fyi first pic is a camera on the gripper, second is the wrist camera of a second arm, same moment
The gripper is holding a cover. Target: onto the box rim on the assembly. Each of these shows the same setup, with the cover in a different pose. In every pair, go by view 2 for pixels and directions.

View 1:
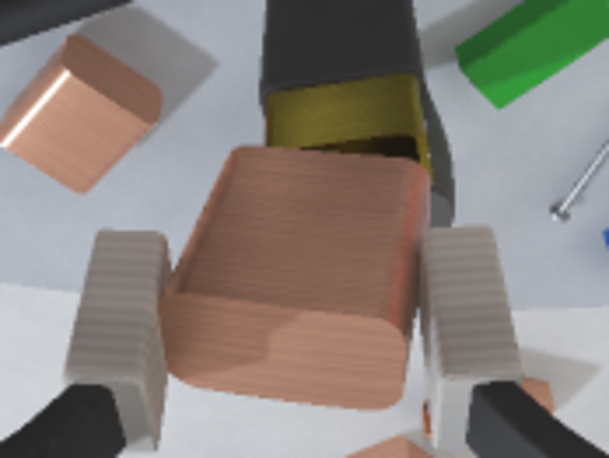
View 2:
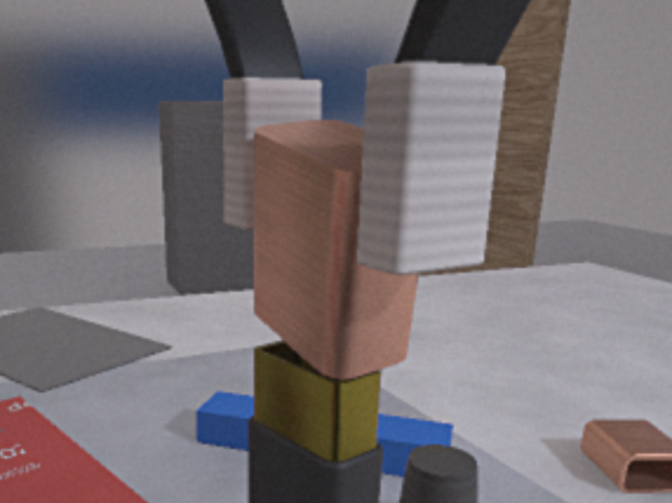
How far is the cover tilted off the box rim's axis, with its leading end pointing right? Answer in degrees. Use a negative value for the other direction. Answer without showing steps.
-1.6

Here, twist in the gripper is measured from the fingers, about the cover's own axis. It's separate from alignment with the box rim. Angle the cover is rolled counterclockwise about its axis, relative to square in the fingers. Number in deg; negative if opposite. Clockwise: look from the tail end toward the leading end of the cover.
-0.5

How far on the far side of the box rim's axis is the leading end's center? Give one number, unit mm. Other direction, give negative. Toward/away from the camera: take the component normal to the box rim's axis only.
-2.7

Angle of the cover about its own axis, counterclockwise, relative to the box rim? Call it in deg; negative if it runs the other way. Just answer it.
-9.2

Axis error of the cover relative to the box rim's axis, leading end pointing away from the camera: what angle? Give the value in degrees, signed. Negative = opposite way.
11.8

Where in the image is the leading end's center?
(326, 331)

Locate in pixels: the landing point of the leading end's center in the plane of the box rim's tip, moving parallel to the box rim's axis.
(324, 363)

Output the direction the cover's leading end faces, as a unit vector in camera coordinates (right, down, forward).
[-0.01, 0.85, 0.53]

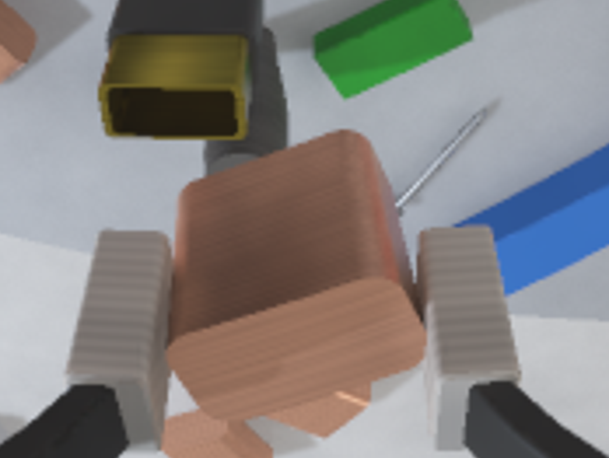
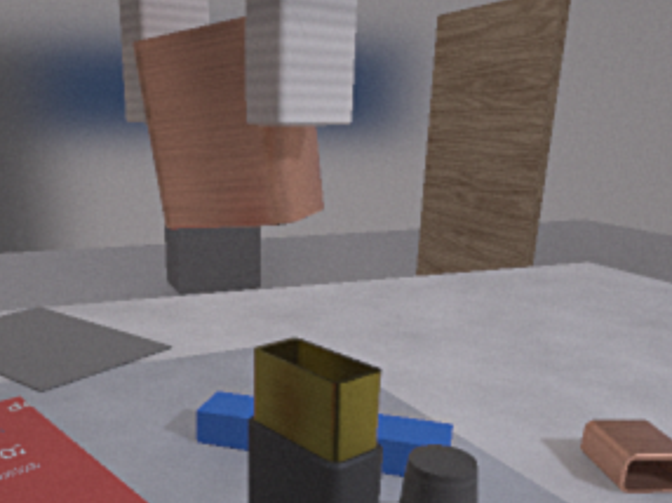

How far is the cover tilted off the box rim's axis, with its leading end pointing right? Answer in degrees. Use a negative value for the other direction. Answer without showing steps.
7.7

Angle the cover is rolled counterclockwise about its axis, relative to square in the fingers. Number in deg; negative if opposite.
20.5

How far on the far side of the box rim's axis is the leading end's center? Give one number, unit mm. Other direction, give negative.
13.9

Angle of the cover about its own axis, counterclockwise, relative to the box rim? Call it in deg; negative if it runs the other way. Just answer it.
20.3

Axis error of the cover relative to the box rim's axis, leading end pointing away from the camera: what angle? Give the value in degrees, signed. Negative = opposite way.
1.1

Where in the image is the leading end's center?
(243, 218)

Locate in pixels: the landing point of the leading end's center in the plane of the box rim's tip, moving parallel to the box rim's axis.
(244, 334)

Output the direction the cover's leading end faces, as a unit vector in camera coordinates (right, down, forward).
[0.13, 0.93, 0.35]

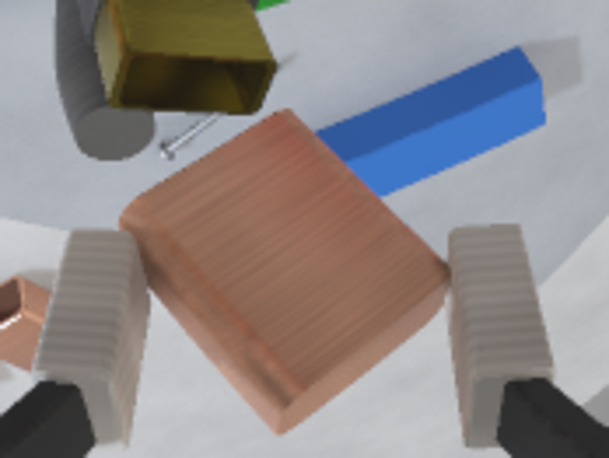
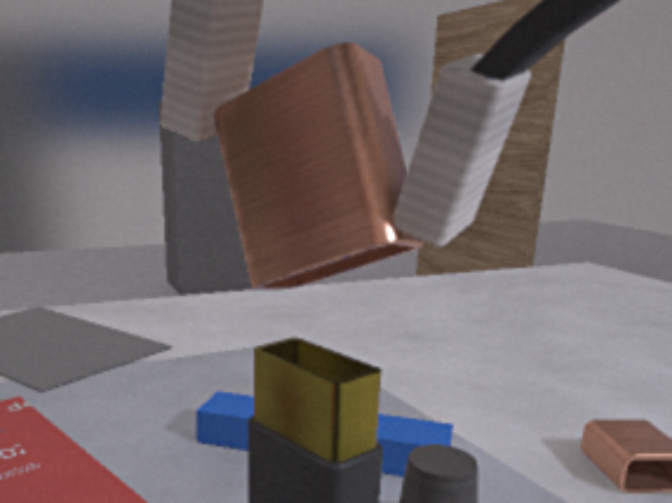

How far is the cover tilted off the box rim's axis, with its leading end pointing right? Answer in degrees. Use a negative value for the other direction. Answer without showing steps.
15.0

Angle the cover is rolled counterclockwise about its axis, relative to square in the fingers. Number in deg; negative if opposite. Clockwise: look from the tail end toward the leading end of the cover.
-9.1

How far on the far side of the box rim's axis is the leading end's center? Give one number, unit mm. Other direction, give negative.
1.5

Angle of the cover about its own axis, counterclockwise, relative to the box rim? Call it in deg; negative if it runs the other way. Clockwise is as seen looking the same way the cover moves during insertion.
19.6

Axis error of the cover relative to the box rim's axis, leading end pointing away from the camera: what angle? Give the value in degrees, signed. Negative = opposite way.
-21.3

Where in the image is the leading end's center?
(336, 268)

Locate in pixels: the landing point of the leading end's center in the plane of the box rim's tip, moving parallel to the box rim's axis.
(332, 356)

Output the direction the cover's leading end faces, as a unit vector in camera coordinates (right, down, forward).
[0.22, 0.97, -0.04]
